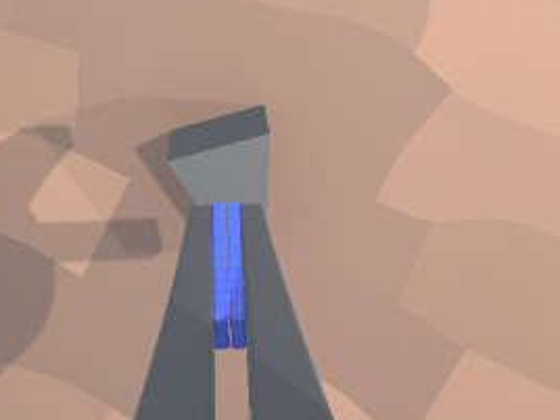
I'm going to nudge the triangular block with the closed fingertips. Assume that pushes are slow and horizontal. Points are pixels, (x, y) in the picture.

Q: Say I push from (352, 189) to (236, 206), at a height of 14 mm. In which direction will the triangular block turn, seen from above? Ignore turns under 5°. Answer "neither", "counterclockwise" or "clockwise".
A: clockwise
